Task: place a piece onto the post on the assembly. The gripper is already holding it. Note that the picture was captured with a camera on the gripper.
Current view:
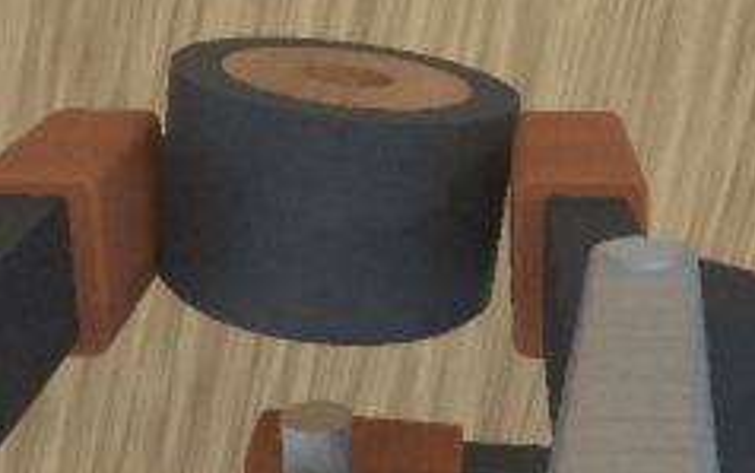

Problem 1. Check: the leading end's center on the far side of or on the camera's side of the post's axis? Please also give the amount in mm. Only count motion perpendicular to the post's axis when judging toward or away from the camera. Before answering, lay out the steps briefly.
Leading end at (326, 279), post at (316, 415)
Gap along the axis ≈ 14.0 mm
Pushed straight on, it lands at (331, 413)
Its miss has a component of 1.2 px away from the camera
Scale that way ≈ 4.76 px/mm
Offset = 1.2 / 4.76 = 0.3 mm
Final answer: Far side, 0.3 mm
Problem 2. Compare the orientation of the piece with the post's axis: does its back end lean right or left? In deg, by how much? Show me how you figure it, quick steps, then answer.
Leading end at (326, 279)
10 mm back along its center line: (337, 178)
If it were straight, that would be at (322, 177)
The difference has a component of 14.8 px right
At about 10.98 px/mm, that's 14.8 / 10.98 = 1.3 mm
Its back end leans asin(1.3 / 10) = 7° that way, so its leading end points left
Final answer: Right, 7°
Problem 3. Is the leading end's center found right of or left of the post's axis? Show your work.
Leading end at (326, 279), post at (316, 415)
Gap along the axis ≈ 14.0 mm
Pushed straight on, it lands at (331, 413)
Its miss has a component of 14.9 px right
Scale that way ≈ 10.42 px/mm
Offset = 14.9 / 10.42 = 1.4 mm
Final answer: Right
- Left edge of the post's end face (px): (280, 418)
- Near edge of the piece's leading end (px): (329, 349)
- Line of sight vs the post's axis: 63°
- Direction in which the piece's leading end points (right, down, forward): [-0.14, 0.95, 0.28]
